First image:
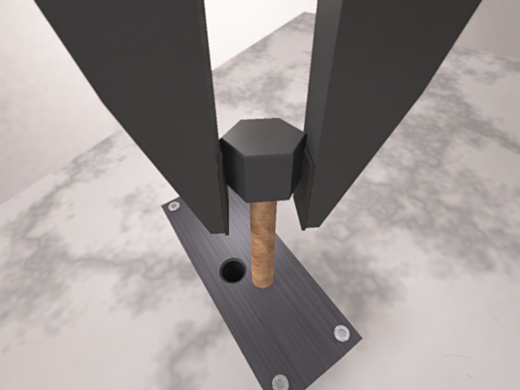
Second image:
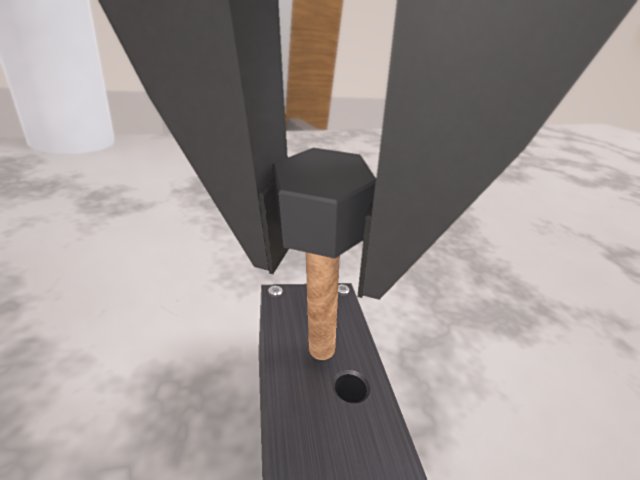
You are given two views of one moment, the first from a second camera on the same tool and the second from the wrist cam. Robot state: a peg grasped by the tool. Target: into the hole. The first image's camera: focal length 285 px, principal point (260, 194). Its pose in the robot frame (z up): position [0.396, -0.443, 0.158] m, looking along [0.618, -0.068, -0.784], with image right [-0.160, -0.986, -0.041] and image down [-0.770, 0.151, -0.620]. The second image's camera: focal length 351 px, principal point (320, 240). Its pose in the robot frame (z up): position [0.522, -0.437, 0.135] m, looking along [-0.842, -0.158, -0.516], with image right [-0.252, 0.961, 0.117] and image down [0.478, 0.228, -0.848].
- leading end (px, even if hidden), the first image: (262, 279)
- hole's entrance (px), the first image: (232, 270)
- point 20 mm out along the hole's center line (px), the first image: (226, 248)
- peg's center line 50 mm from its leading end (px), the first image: (263, 183)
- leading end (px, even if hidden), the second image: (322, 349)
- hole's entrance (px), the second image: (351, 385)
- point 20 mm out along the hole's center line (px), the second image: (362, 340)
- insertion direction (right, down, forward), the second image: [-0.12, 0.85, 0.52]
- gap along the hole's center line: 0.4 cm
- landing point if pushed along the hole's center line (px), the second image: (320, 356)
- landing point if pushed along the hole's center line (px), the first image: (262, 282)
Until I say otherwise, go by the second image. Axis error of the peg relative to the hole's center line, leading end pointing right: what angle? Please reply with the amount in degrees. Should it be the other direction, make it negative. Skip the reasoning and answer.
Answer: 5
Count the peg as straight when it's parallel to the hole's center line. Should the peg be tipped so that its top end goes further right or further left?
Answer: right
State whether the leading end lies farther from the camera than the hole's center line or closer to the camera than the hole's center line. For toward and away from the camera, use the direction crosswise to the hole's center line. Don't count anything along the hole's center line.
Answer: farther
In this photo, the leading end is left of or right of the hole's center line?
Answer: left
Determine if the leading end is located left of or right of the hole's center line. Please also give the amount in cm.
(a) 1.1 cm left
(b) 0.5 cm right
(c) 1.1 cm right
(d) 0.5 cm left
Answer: a
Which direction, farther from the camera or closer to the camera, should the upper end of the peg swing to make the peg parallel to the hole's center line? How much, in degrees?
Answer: farther, 10°
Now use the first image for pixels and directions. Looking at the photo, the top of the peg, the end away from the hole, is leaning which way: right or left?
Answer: right
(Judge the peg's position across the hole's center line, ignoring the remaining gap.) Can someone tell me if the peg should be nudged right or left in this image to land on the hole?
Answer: It should be nudged left.
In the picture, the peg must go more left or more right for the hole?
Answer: More left
